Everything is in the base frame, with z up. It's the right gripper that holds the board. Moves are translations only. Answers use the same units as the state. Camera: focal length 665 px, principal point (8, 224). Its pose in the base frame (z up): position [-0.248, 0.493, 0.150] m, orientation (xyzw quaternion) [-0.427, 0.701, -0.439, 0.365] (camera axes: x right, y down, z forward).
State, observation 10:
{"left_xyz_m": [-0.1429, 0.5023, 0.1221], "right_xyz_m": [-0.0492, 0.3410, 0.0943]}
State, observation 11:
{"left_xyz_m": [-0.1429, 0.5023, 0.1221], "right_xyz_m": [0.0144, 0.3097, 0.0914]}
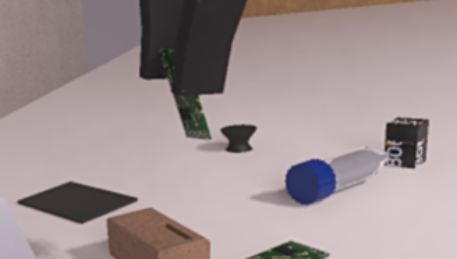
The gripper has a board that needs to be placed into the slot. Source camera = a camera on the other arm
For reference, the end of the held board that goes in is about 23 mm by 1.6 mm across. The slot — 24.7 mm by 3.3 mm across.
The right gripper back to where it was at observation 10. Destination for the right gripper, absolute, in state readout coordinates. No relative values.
[-0.0492, 0.3410, 0.0943]
